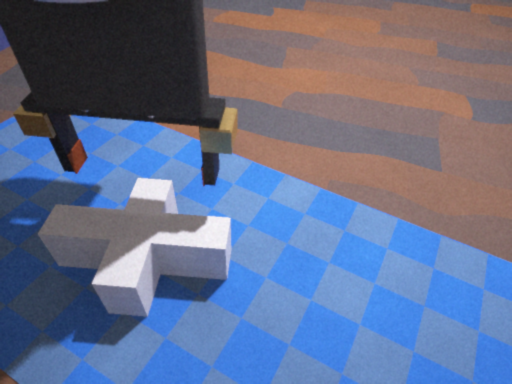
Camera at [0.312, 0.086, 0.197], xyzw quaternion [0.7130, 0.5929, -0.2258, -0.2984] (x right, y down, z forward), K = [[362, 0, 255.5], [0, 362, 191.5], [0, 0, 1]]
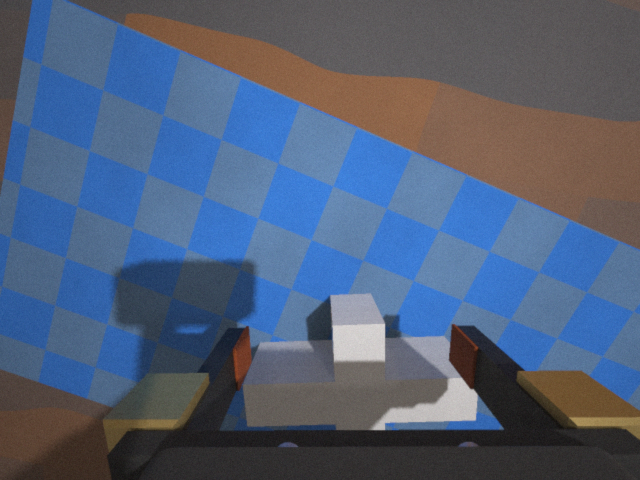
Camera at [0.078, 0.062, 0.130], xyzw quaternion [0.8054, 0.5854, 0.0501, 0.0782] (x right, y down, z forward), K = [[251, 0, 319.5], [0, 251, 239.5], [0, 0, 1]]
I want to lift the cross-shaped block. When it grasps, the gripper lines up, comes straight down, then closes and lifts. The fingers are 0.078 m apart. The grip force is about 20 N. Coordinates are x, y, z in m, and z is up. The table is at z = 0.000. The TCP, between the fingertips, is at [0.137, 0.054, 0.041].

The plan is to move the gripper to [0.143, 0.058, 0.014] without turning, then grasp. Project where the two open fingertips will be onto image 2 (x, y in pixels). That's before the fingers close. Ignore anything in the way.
[276, 321] and [432, 319]

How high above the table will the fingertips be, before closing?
0.014 m

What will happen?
It's held firmly, and lifts cleanly.

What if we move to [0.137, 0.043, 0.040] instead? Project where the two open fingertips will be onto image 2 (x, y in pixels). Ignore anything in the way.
[226, 350] and [421, 348]

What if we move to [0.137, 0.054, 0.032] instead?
[256, 330] and [438, 329]

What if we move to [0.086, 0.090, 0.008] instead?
[302, 191] and [465, 188]

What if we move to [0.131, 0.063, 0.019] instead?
[276, 300] and [441, 298]
